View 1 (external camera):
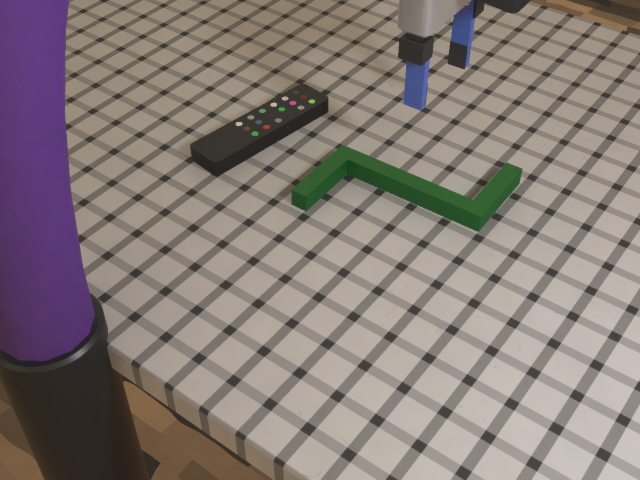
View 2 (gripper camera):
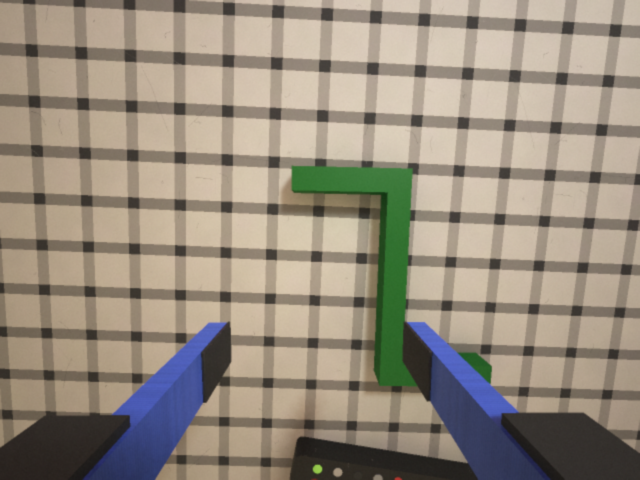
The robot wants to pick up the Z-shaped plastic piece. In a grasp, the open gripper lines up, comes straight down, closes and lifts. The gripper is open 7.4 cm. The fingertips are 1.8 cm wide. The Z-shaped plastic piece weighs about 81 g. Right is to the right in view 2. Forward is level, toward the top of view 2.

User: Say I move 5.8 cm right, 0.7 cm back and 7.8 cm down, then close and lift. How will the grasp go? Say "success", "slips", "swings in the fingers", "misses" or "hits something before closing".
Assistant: success

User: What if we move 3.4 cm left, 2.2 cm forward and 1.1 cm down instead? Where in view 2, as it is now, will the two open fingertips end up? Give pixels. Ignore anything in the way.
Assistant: (165, 283) and (323, 283)

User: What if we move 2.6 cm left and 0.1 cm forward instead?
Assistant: (170, 340) and (342, 339)

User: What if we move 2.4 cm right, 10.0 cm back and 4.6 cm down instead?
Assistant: (297, 451) and (409, 450)

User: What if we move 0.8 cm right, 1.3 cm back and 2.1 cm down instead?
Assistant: (261, 345) and (402, 345)

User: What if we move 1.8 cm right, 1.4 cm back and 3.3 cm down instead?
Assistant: (284, 336) and (413, 336)

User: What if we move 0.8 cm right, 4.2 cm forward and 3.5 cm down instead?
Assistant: (266, 238) and (397, 238)

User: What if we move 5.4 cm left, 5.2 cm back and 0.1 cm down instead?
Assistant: (115, 451) and (279, 450)

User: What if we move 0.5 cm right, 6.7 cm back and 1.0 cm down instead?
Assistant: (253, 460) and (401, 459)
